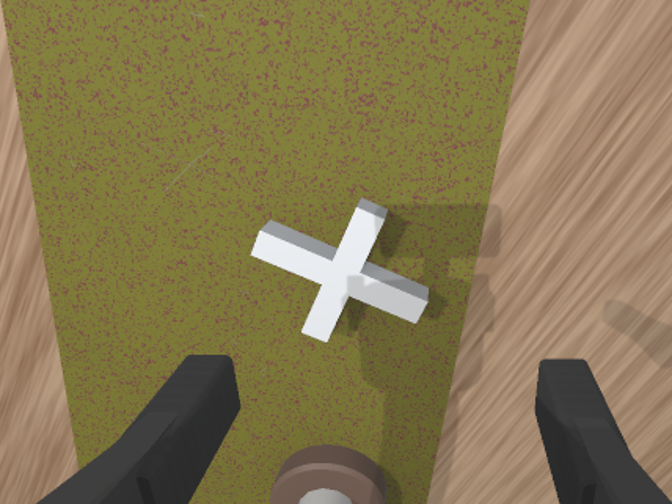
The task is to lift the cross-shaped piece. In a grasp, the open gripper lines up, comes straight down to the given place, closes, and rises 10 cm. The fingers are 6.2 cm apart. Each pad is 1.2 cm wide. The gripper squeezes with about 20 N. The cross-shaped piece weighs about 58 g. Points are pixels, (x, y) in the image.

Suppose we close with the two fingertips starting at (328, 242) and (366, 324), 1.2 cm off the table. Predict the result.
It's held firmly, and lifts cleanly.
